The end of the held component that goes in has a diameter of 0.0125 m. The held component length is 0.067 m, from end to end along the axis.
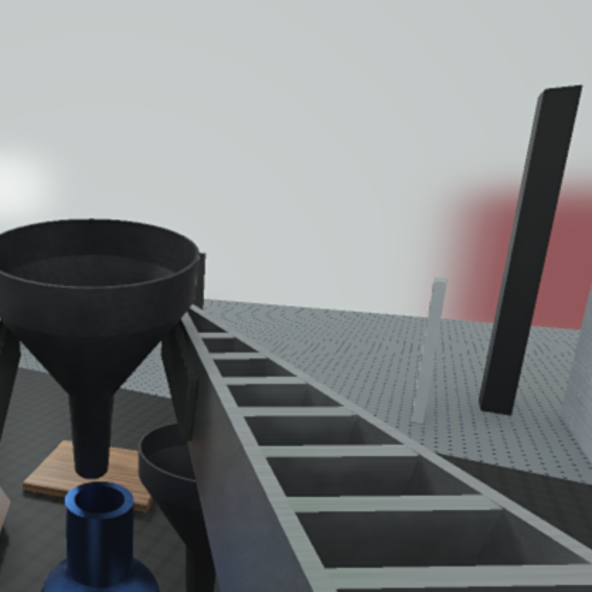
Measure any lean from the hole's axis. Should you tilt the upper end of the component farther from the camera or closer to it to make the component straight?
farther
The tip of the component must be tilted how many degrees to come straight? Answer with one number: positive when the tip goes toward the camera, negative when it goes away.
+15°
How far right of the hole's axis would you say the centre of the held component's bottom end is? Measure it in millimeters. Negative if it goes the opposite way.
-2.1
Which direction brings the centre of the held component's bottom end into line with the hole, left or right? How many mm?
Right, 2.1 mm
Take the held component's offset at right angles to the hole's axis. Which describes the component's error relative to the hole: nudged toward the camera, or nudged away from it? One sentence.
It's nudged away from the camera.
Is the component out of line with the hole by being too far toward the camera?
No
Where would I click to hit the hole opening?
[99, 498]
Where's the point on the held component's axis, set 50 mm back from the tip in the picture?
[90, 312]
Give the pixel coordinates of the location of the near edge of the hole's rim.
[99, 513]
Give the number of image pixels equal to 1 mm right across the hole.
3.8
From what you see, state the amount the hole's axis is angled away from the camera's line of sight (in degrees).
58 degrees
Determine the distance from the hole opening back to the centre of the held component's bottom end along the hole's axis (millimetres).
1.5 mm
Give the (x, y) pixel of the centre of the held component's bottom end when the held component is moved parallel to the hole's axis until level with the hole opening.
[91, 471]
